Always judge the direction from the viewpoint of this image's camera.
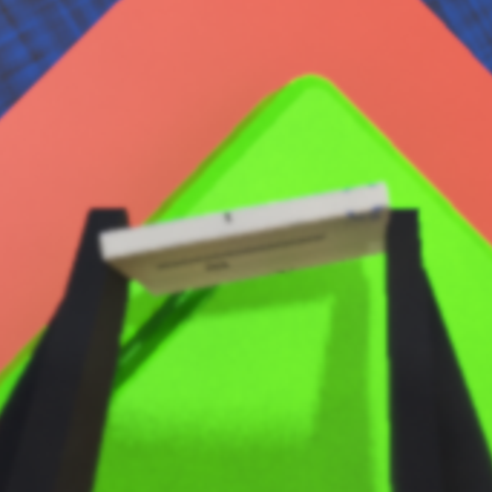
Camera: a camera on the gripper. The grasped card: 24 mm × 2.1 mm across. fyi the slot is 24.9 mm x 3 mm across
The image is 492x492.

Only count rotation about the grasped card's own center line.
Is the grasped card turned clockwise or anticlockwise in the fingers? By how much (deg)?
10° anticlockwise
